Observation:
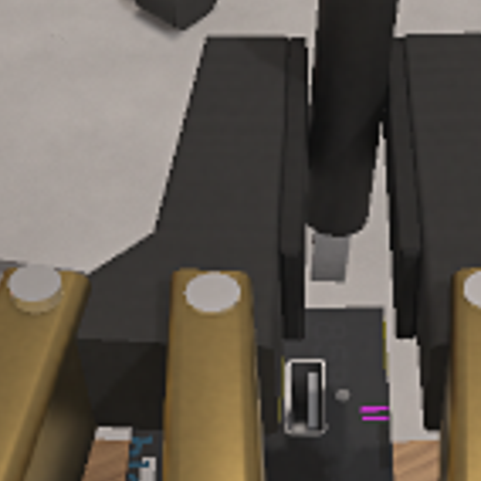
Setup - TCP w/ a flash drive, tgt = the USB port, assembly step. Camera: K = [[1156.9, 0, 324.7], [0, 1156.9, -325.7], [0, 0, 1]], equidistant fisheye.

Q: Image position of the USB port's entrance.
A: [306, 397]

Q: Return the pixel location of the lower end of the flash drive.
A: [327, 248]

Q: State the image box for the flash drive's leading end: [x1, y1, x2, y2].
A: [309, 214, 345, 283]

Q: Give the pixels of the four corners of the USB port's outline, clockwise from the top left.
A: [289, 363], [322, 362], [323, 432], [288, 432]

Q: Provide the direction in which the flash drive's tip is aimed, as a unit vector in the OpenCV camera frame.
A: [-0.08, 0.94, 0.34]

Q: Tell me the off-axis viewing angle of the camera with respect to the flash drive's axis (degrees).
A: 42

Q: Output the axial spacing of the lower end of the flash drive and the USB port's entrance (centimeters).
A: 2.88

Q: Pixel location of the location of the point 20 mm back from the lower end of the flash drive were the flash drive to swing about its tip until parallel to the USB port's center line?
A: [323, 145]

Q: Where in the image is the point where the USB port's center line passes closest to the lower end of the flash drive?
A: [297, 283]

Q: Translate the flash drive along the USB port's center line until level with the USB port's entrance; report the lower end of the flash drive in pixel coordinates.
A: [332, 364]

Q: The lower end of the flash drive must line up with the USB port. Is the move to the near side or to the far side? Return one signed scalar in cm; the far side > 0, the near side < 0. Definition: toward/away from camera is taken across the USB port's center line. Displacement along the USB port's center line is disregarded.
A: -0.56

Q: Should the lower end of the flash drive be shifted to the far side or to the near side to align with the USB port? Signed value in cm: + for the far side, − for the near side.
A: -0.56

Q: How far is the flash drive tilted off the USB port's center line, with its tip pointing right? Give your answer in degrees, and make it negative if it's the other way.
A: -6

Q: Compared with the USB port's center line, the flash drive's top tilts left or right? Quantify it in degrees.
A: 6° right

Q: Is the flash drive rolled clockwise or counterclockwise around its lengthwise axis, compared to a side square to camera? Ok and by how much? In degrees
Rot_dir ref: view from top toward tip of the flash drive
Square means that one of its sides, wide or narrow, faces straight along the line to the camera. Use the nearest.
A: 5° counterclockwise

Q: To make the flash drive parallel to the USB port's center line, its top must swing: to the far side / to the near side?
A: near side

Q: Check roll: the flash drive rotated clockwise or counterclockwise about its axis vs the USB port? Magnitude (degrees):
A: 1° clockwise

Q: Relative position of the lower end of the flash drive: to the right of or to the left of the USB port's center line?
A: right

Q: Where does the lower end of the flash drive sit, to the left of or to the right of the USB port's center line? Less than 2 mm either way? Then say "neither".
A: right
